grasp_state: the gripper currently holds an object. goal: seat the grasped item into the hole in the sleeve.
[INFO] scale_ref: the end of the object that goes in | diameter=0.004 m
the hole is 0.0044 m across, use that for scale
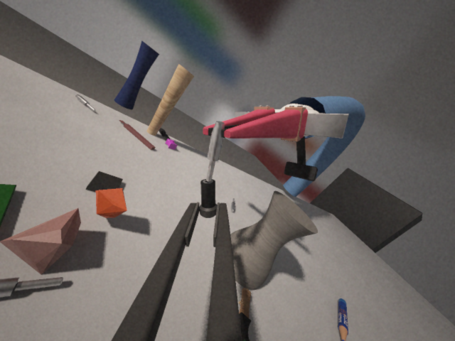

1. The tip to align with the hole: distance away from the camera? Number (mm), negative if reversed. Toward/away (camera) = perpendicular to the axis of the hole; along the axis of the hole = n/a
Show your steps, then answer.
Tip at (208, 180), hole at (208, 181)
Gap along the axis ≈ 1.5 mm
Pushed straight in, it lands at (208, 182)
Its miss has a component of 1.4 px towards the camera
Scale that way ≈ 0.51 px/mm
Offset = 1.4 / 0.51 = 2.7 mm
Answer: +2.7

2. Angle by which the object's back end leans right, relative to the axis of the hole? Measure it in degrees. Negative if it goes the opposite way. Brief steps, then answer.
Tip at (208, 180)
30 mm back along its center line: (216, 141)
If it were straight, that would be at (207, 138)
The difference has a component of 8.3 px right
At about 1.55 px/mm, that's 8.3 / 1.55 = 5.4 mm
Its back end leans asin(5.4 / 30) = 10° that way, so its tip points left
Answer: +10

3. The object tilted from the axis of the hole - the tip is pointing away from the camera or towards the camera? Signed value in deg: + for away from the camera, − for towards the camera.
+14
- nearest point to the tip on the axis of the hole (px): (208, 179)
